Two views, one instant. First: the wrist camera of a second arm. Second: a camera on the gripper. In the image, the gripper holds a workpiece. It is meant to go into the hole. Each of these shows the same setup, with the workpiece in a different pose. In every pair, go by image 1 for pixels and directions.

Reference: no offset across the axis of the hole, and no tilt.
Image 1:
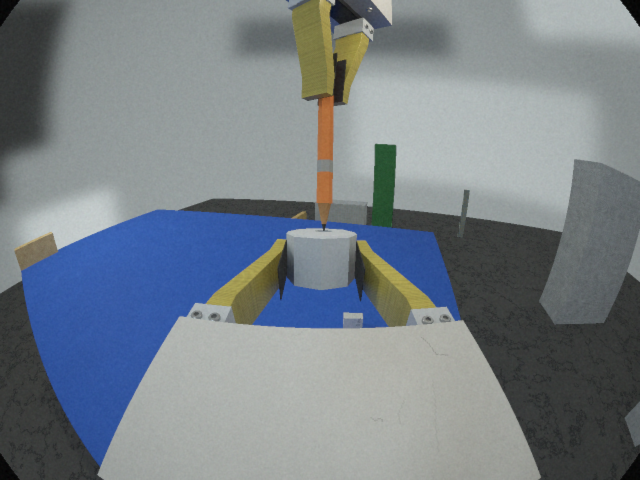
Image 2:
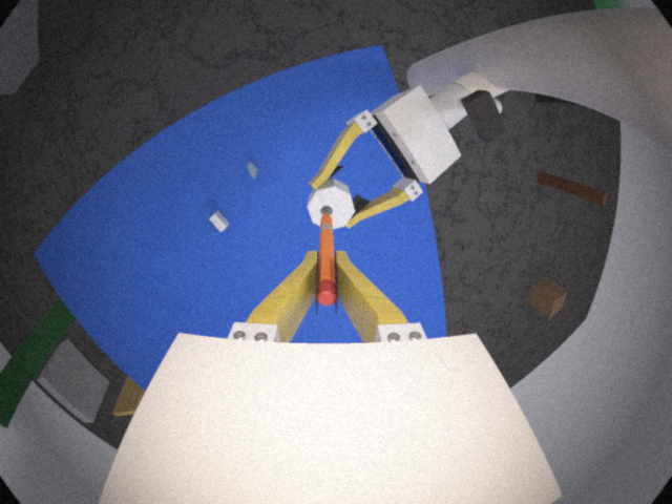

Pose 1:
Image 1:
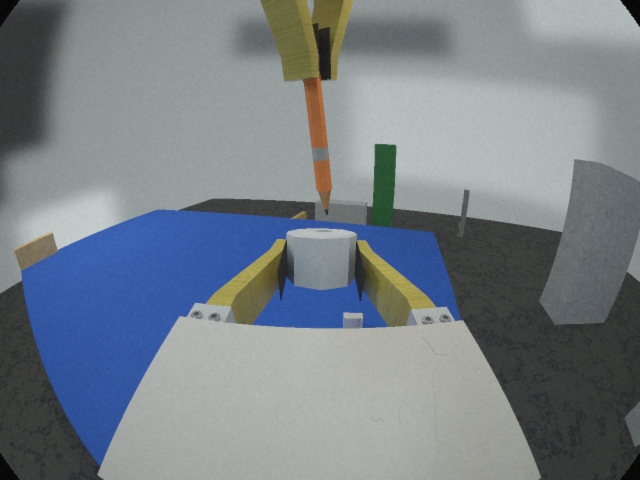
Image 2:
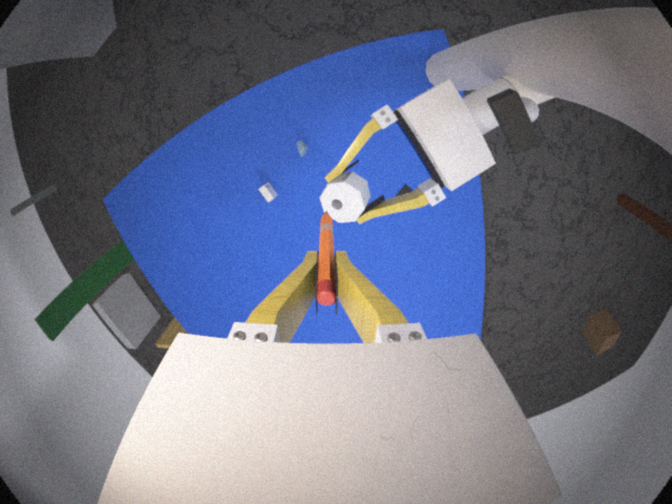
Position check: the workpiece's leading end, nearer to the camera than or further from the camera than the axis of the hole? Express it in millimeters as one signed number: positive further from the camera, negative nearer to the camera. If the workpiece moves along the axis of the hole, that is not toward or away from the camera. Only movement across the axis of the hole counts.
+7.6

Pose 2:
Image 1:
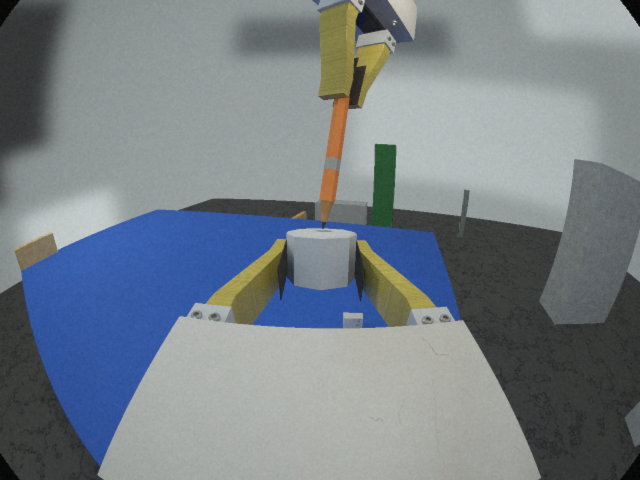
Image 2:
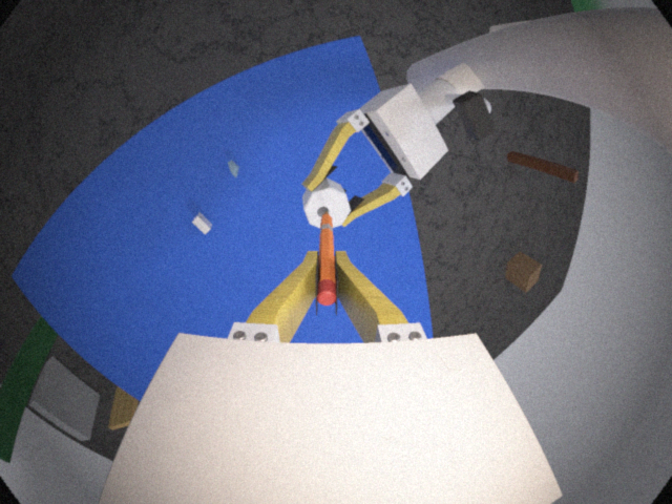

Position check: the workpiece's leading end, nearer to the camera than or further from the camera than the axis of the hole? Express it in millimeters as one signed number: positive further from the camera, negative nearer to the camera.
-3.4

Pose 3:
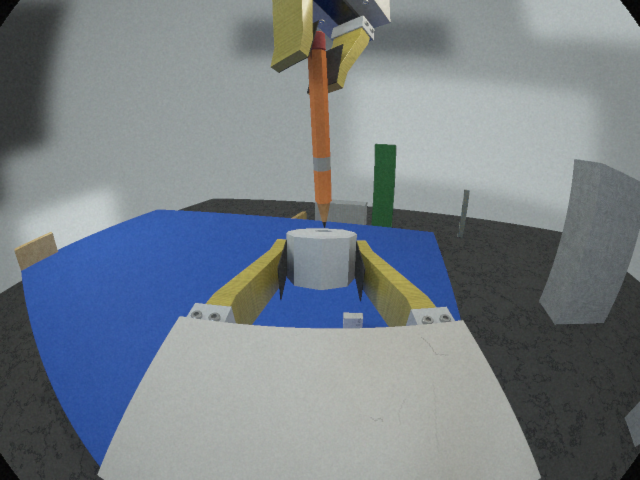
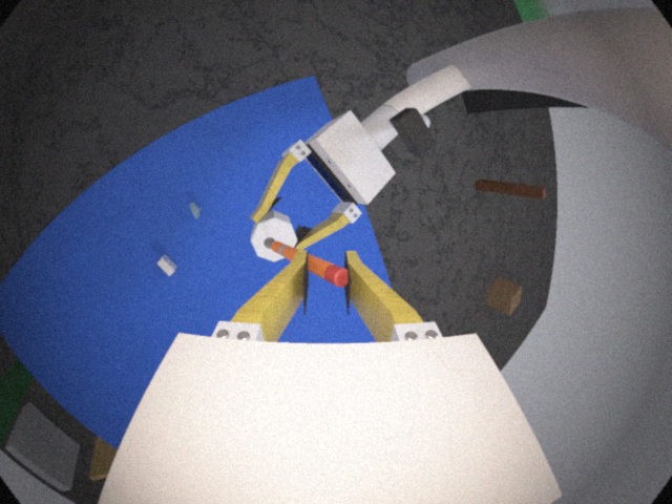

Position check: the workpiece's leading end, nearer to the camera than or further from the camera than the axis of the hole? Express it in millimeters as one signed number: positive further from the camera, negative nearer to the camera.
-0.3

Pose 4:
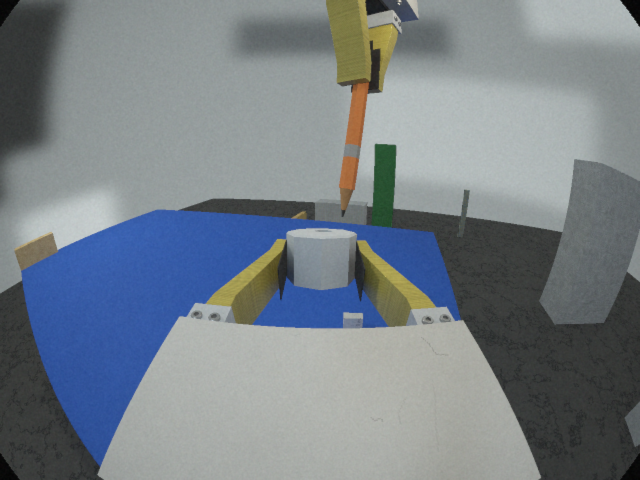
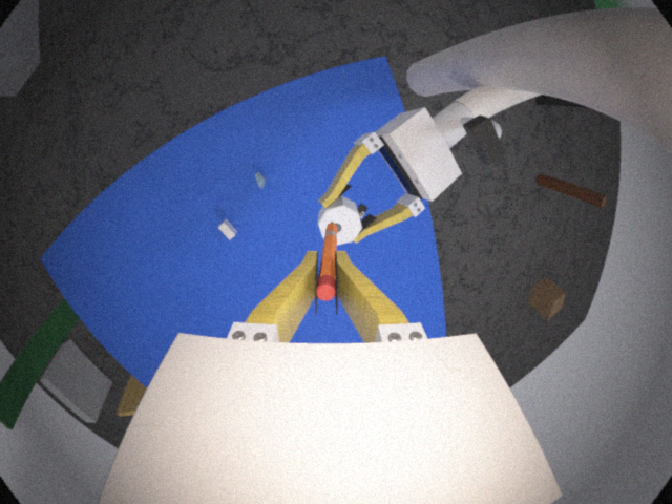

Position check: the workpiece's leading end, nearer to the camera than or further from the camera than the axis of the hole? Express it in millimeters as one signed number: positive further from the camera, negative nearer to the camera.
-3.4

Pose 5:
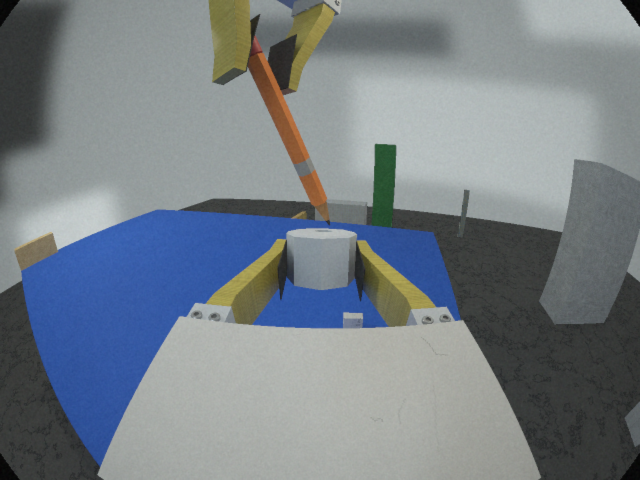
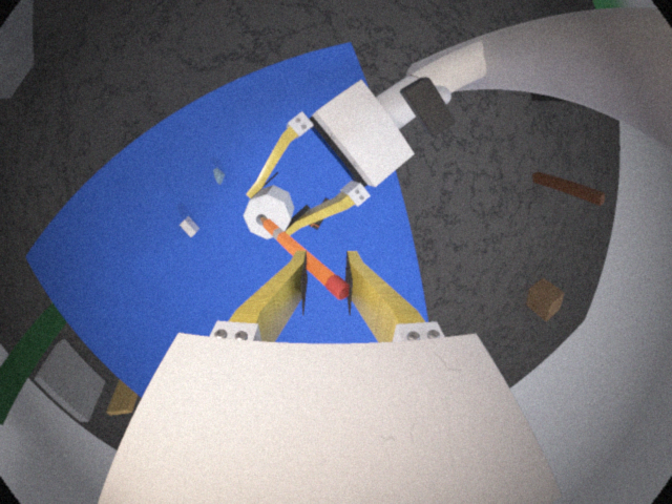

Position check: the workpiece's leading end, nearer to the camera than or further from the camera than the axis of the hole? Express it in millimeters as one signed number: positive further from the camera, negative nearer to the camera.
-3.1
